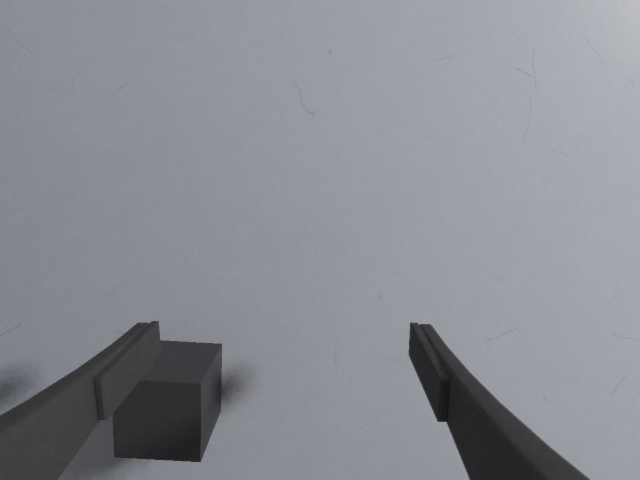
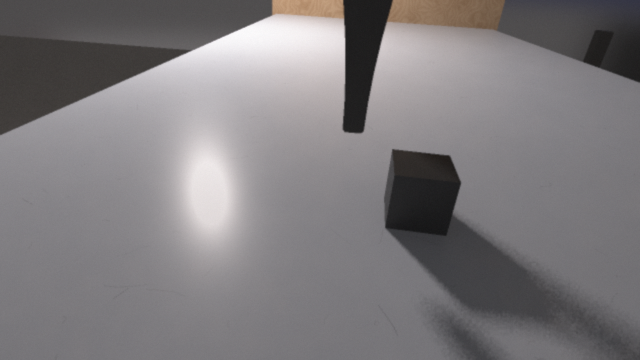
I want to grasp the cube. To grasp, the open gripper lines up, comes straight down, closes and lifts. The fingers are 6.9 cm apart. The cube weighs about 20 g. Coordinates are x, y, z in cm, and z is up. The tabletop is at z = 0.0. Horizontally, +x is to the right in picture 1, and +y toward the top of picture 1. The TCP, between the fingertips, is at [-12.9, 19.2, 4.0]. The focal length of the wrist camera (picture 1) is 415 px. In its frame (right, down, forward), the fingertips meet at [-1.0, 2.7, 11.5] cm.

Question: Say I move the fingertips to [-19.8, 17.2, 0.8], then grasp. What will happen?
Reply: A finger hits the cube on the way in.

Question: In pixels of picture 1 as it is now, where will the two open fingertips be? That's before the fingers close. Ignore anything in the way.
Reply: [7, 350] and [197, 351]
